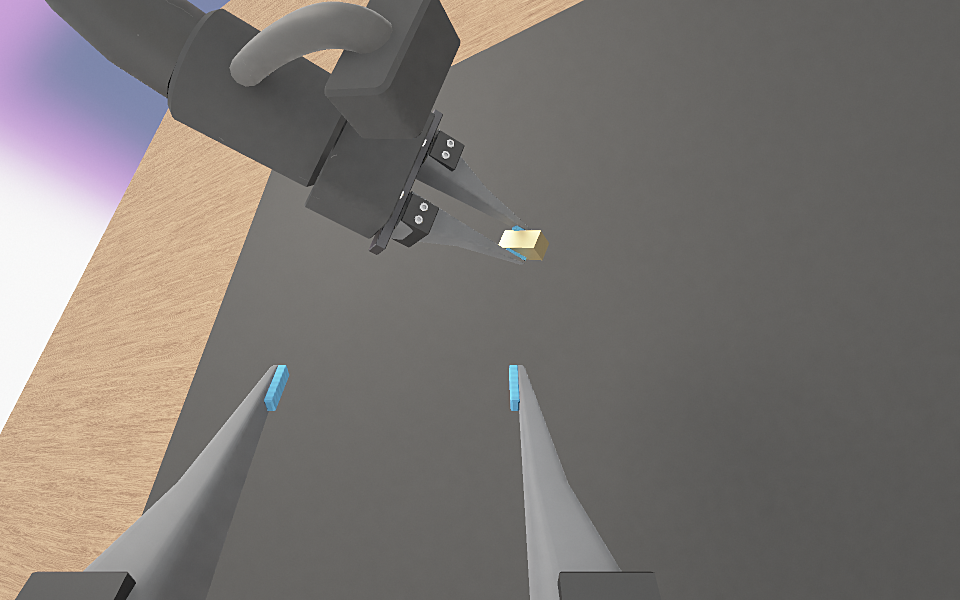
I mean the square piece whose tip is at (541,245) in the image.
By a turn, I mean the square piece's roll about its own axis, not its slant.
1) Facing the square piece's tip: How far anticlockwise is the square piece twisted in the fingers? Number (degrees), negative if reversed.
-6

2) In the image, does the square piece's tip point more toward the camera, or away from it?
Toward
